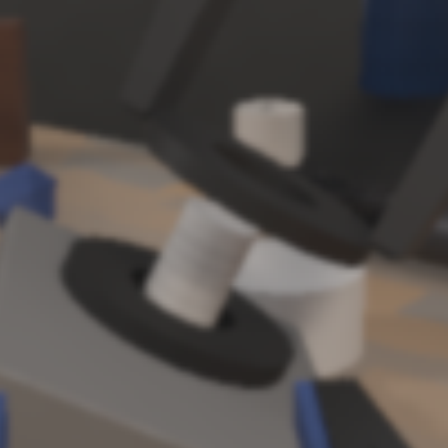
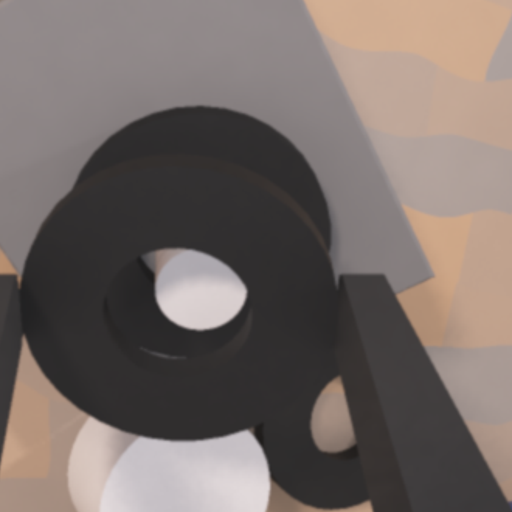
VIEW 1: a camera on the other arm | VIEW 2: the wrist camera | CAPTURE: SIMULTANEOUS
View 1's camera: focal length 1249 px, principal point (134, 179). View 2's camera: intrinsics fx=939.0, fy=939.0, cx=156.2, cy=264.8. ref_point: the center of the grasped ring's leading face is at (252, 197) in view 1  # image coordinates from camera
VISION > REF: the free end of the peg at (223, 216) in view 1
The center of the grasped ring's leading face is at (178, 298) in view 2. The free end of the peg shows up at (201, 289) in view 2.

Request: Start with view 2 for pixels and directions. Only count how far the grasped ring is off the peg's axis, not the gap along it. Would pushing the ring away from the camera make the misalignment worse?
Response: No

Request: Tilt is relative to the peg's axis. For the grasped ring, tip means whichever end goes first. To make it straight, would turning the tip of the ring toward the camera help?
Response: No

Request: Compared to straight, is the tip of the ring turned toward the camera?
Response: Yes

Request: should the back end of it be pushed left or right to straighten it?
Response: right
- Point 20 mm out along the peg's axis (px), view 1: (267, 129)
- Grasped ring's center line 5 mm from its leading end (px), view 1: (264, 176)
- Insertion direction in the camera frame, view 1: [-0.42, 0.88, 0.23]
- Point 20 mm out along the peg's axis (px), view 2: (206, 349)
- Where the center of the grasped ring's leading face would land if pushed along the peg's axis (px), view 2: (177, 279)
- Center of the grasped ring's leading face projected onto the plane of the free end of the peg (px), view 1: (237, 227)
